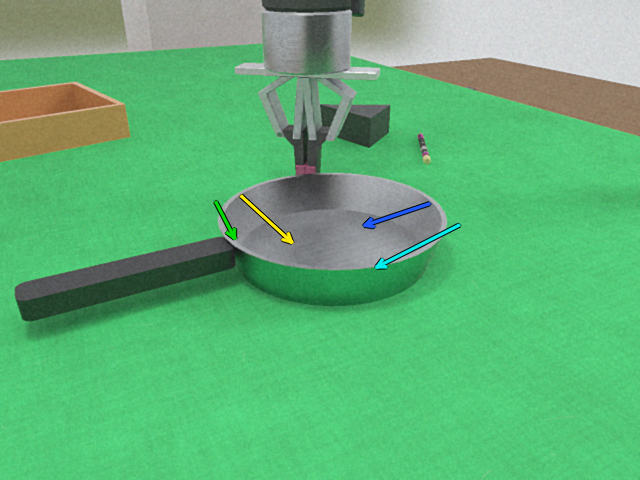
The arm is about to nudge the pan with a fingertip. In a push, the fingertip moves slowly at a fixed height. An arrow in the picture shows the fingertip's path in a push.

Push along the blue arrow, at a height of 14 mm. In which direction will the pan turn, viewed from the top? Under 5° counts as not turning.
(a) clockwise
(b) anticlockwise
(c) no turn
c
